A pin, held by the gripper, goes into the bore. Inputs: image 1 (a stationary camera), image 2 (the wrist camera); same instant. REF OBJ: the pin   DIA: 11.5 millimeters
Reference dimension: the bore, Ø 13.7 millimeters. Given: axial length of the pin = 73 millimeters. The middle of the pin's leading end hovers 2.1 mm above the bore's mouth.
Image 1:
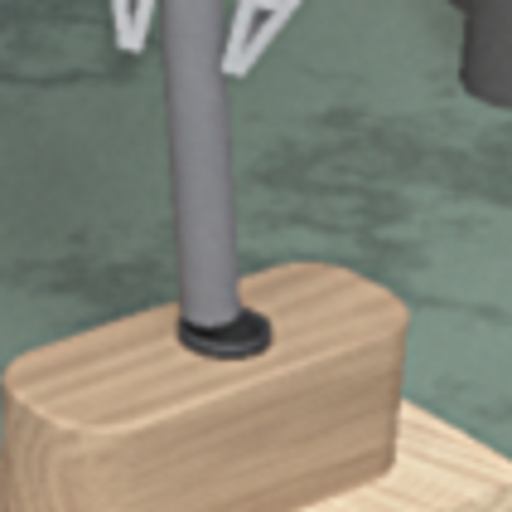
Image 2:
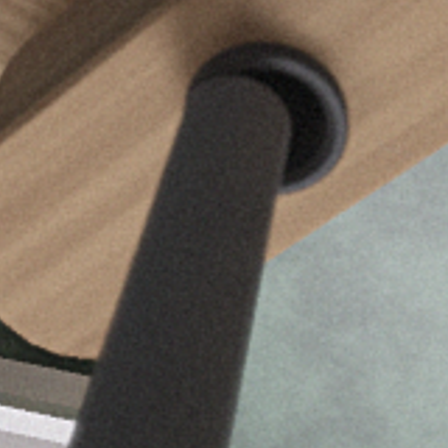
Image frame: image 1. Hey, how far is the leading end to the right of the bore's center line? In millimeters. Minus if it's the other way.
-3.0
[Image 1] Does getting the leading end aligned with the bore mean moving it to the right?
Yes
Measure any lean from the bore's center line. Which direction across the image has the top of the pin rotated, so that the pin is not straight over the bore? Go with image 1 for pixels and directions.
Left
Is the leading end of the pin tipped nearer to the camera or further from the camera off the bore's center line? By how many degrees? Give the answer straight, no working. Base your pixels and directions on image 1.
Further, 5 deg
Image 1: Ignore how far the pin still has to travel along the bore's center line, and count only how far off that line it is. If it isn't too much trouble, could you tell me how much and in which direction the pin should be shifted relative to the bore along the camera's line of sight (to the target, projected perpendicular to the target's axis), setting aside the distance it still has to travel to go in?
1.7 mm toward the camera
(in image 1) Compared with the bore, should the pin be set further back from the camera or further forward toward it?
Further forward
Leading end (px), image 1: (210, 309)
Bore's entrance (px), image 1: (225, 324)
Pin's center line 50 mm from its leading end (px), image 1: (195, 80)
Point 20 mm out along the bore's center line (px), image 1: (230, 230)
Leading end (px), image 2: (236, 121)
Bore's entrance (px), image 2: (264, 127)
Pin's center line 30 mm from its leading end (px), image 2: (180, 329)
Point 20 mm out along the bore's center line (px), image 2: (257, 239)
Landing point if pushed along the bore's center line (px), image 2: (237, 111)
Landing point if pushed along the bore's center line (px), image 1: (209, 318)
